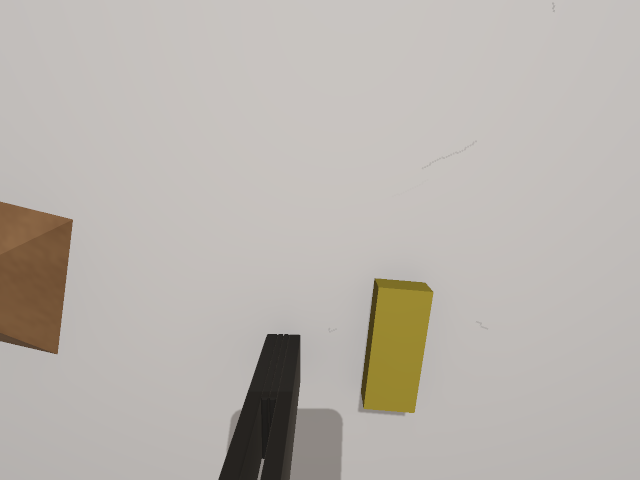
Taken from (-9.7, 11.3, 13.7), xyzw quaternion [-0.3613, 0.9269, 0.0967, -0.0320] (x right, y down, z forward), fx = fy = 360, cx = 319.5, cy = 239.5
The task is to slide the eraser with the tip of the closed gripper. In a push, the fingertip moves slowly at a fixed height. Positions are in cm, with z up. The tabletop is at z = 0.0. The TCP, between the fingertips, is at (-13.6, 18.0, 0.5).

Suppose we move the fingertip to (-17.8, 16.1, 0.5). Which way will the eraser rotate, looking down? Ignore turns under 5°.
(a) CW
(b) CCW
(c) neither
b

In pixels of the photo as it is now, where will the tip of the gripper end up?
(389, 390)

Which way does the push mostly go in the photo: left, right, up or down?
right

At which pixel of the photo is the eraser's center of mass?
(394, 345)
